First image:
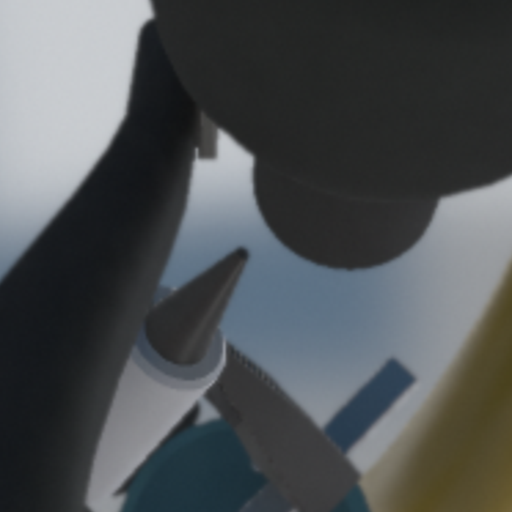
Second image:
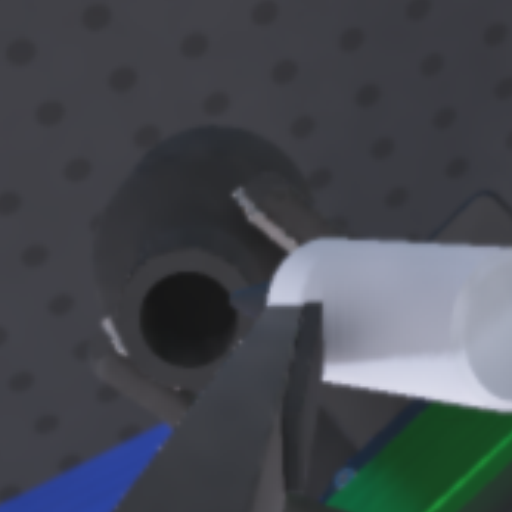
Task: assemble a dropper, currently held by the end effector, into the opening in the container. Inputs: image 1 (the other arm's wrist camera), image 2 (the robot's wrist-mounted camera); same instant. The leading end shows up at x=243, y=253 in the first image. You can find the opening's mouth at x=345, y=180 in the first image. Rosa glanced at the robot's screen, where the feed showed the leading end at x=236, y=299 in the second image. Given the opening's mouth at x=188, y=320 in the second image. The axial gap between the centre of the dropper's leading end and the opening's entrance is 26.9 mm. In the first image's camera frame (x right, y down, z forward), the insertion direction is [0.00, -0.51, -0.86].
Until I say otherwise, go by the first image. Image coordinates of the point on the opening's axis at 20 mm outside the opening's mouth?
x=333, y=238
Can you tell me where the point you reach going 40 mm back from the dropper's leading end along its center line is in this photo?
x=119, y=401
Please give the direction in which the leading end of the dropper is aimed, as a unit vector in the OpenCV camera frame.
[0.46, -0.69, -0.56]
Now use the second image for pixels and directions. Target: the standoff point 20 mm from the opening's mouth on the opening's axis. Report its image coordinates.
x=179, y=350
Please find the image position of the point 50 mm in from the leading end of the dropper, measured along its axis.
x=477, y=325
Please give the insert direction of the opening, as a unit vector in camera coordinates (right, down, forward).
[-0.06, -0.24, 0.97]
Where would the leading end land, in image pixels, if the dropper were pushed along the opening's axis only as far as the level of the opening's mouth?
x=242, y=263
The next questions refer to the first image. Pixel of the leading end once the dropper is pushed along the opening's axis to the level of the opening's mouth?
x=244, y=177
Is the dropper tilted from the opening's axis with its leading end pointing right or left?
Right
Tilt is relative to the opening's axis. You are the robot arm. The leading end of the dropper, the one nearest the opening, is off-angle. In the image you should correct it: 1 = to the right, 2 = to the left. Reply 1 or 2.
2
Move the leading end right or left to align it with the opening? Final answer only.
Right
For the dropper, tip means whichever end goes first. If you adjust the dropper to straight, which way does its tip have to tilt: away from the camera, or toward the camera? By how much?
Toward the camera, 24 degrees
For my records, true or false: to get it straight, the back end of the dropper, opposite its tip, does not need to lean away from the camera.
False
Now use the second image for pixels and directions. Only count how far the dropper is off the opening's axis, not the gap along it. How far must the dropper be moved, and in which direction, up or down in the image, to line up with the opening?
8.2 mm down
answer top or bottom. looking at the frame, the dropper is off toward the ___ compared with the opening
top
